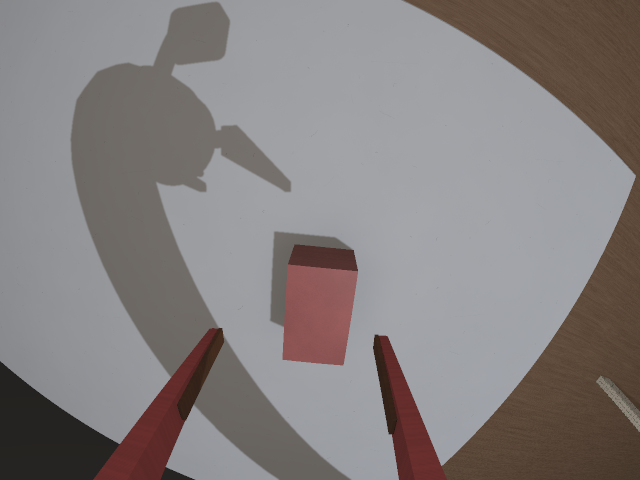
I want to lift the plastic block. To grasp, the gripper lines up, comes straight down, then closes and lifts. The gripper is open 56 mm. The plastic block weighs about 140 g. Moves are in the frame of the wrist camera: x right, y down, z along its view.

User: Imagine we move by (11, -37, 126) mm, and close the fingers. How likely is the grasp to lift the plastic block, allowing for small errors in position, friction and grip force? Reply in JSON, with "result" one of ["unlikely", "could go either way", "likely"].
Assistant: {"result": "unlikely"}
